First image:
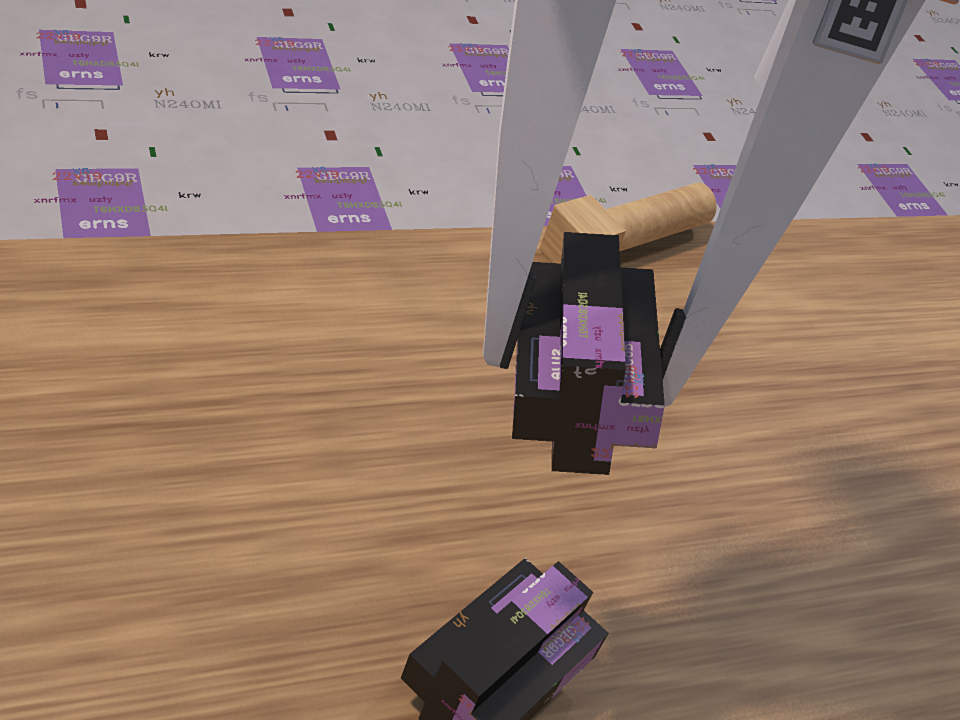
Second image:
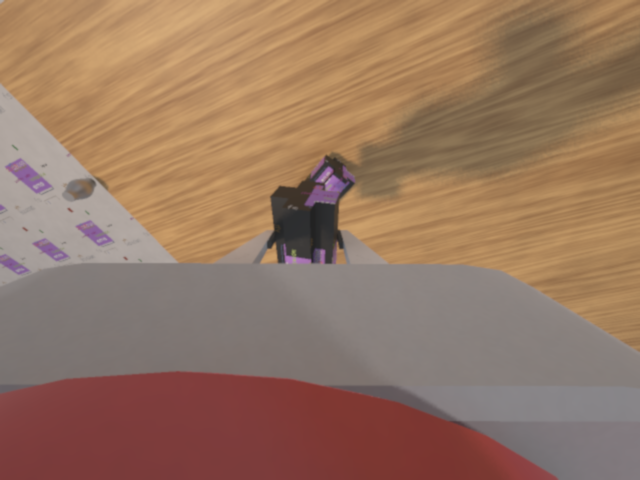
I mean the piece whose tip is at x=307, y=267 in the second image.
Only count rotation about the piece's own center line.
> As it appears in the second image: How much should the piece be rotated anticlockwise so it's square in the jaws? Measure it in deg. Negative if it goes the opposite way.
13.4
